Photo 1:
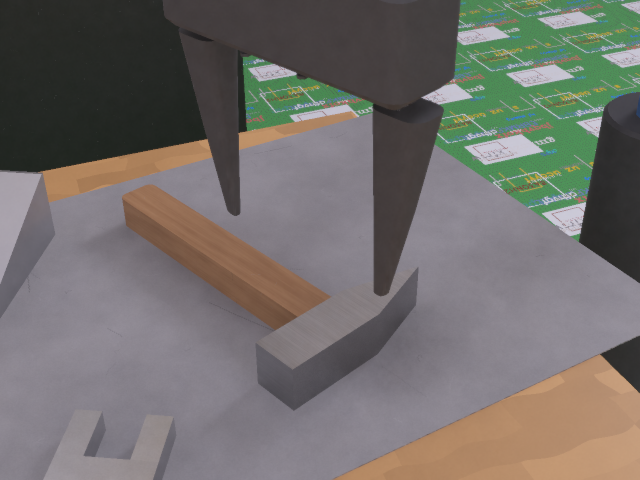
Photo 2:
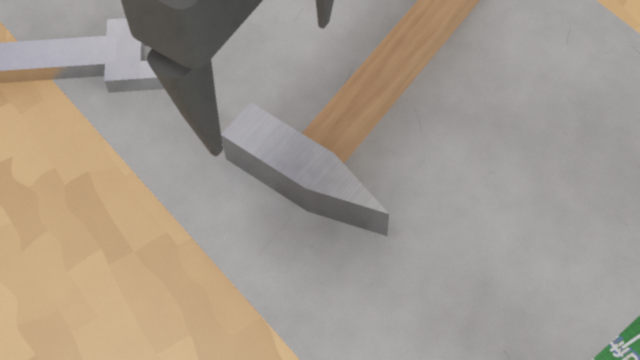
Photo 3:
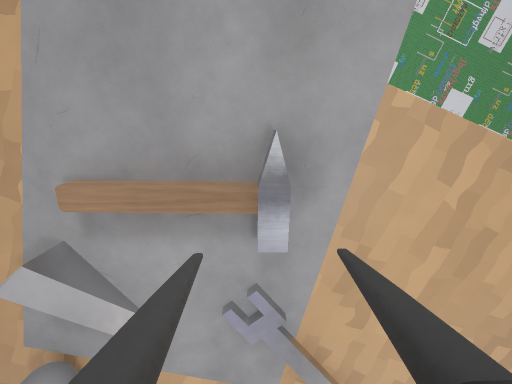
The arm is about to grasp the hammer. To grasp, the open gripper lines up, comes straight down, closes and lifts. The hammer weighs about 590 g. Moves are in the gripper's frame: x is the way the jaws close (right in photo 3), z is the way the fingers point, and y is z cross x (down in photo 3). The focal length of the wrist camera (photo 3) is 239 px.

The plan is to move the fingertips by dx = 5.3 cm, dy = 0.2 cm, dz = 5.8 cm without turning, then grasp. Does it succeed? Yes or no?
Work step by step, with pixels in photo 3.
Open fingertips: (272, 223) and (372, 220)
Their height above the table: 1.9 cm
Way in: a finger hits the hammer at (272, 226).
Answer: No
